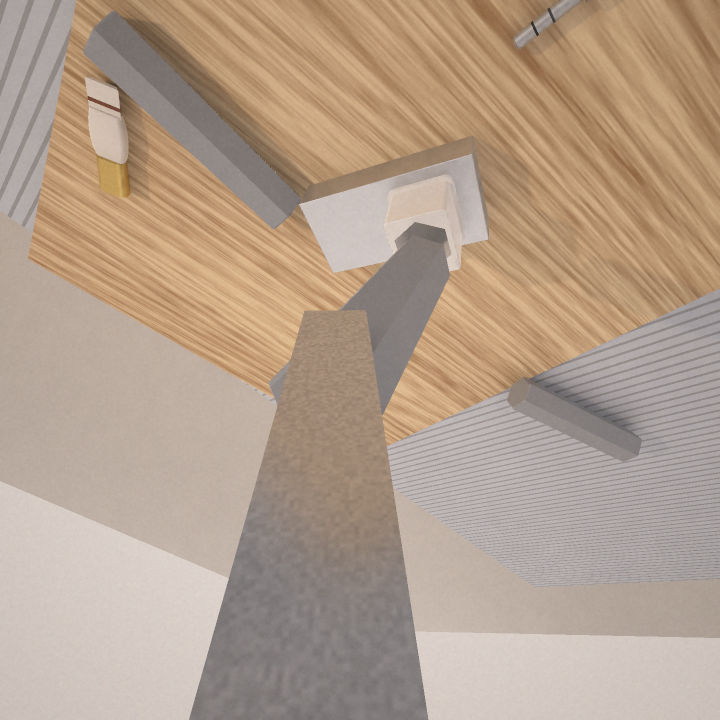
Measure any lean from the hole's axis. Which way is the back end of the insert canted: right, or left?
It's canted left.

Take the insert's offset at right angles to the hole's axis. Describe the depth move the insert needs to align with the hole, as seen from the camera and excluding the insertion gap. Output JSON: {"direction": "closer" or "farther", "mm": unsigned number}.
{"direction": "farther", "mm": 5.9}

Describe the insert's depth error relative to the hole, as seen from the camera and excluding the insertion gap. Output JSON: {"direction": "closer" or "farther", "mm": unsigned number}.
{"direction": "closer", "mm": 5.9}

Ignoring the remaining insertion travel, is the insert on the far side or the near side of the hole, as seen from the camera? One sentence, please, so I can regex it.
It is on the near side.

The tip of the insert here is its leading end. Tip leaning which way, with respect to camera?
Away from the camera.

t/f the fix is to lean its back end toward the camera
false

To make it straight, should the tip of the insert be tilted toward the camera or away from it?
The tip should be tilted 19° toward the camera.
